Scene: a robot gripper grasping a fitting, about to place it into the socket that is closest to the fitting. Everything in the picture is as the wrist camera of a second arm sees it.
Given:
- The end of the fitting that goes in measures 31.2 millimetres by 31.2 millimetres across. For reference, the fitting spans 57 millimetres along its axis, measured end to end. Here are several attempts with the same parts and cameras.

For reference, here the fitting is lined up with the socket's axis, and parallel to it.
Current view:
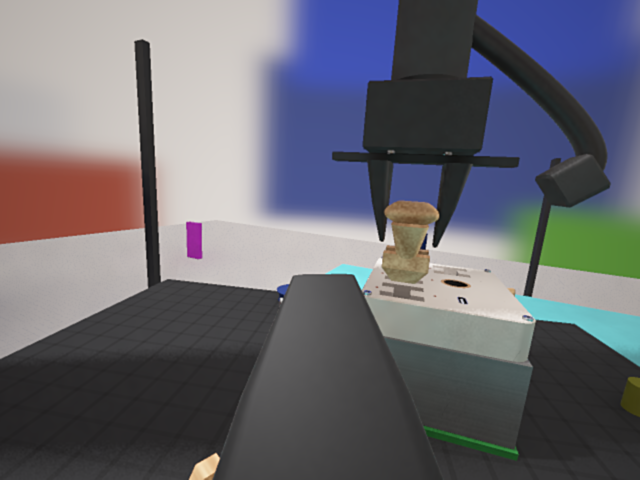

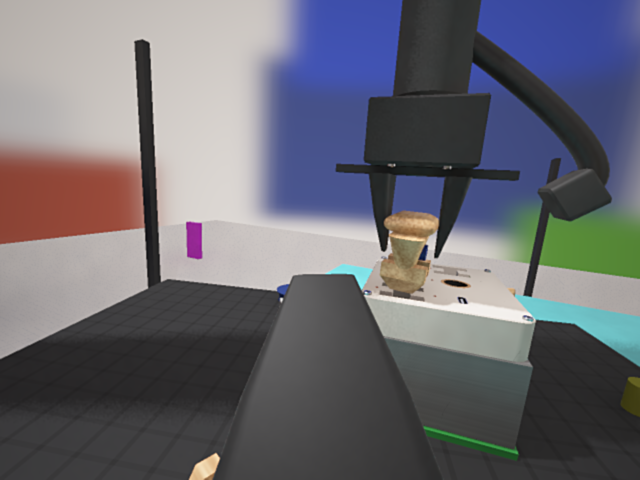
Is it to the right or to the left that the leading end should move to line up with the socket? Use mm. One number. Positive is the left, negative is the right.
0

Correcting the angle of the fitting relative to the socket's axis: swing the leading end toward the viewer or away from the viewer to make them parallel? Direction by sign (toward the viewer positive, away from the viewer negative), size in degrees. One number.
1

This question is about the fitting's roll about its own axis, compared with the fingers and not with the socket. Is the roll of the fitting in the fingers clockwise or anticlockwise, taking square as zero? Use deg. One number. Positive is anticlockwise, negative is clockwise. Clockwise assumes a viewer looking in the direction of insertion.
-5

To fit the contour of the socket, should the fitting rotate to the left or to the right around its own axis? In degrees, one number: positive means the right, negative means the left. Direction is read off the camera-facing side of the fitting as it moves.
8

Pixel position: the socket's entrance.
(401,291)

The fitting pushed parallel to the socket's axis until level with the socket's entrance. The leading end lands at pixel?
(402,289)

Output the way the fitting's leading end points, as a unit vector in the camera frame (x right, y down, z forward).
[-0.08, 0.97, 0.24]

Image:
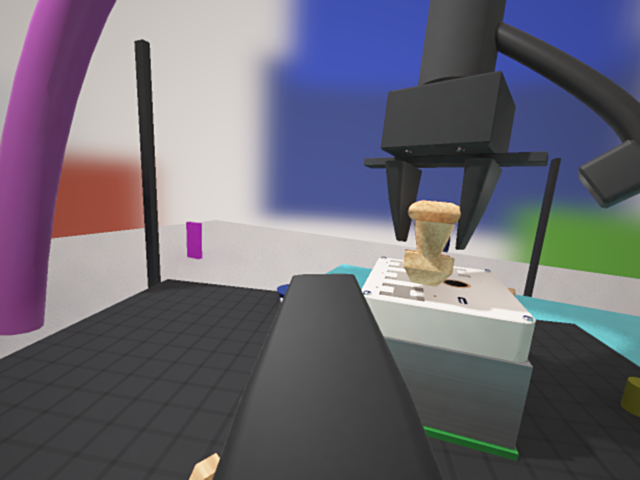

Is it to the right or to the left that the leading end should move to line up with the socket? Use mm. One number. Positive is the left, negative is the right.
14

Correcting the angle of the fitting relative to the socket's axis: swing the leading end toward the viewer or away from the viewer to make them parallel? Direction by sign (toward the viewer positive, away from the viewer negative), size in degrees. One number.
-8

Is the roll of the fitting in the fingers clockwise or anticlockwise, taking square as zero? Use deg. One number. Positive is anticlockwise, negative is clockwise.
24

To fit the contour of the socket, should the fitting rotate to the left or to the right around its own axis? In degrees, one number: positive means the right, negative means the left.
-1

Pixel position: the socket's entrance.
(401,291)

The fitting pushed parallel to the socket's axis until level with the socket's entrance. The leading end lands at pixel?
(421,296)

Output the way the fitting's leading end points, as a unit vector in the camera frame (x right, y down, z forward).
[-0.12, 0.99, 0.08]

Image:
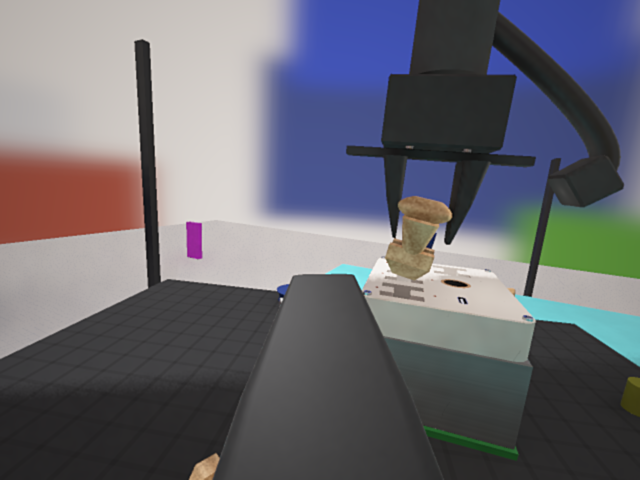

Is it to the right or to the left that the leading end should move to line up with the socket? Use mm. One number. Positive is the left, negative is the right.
0

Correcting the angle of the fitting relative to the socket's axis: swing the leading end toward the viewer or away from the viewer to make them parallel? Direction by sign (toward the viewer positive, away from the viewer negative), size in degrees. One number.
0

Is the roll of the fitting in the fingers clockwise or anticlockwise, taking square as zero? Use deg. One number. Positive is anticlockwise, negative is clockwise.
-6

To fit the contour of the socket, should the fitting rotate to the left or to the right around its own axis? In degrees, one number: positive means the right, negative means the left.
3

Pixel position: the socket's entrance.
(401,291)

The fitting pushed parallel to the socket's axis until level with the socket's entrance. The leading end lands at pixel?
(402,290)

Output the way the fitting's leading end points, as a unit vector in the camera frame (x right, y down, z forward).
[-0.22, 0.94, 0.25]

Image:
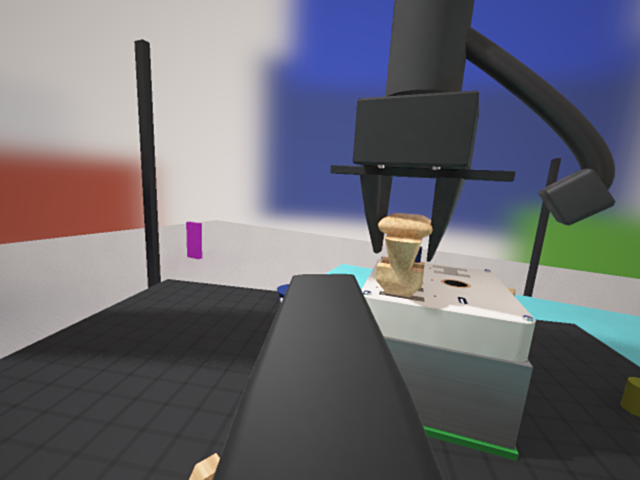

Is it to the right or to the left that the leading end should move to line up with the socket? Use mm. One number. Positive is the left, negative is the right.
-2

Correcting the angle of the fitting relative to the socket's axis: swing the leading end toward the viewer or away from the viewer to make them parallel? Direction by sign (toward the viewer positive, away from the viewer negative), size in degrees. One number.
0

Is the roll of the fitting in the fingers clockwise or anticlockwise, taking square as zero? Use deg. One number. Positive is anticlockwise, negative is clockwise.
7

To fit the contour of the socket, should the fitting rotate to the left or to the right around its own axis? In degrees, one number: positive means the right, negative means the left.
2

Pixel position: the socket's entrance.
(401,291)

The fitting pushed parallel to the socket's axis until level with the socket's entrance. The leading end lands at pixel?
(398,292)

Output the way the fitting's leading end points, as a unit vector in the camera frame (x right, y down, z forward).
[-0.06, 0.98, 0.21]

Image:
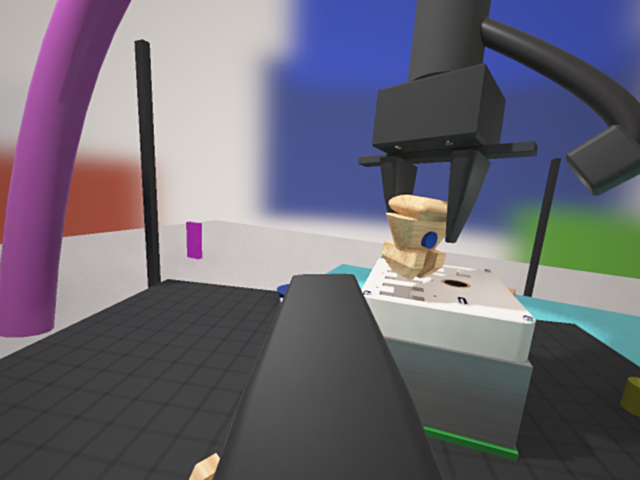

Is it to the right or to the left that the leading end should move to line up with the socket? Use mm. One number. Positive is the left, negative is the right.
3

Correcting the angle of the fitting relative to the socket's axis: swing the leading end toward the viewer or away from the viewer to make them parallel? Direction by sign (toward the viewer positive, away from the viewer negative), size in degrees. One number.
0

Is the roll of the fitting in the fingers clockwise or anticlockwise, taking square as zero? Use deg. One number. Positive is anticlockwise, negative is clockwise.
-16

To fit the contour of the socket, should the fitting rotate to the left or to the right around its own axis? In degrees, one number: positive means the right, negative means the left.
41

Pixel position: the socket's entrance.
(401,291)

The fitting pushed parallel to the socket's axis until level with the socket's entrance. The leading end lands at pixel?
(406,291)

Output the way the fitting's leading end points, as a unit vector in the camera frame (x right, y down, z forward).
[-0.16, 0.96, 0.23]
